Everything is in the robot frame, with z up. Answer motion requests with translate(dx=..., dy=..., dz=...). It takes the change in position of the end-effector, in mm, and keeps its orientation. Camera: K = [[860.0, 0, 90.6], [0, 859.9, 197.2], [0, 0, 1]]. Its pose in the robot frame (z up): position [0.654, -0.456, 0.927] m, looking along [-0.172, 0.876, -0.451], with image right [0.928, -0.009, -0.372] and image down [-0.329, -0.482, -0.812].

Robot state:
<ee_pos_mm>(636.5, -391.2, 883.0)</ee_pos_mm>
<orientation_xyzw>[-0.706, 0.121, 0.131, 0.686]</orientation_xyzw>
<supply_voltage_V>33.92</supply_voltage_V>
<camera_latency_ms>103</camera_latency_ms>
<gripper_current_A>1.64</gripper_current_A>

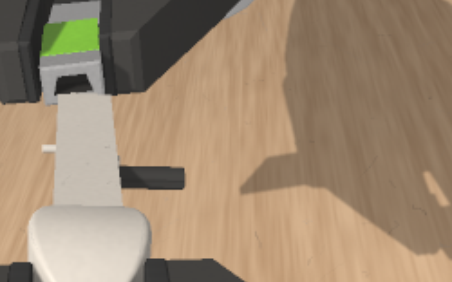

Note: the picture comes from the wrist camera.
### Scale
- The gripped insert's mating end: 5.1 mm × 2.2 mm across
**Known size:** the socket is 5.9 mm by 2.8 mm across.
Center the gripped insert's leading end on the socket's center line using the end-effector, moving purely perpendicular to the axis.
translate(dx=-1.2, dy=0.0, dz=1.1)

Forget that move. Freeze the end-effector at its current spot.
translate(dx=0.0, dy=0.0, dz=0.0)

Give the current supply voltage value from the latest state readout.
33.92 V
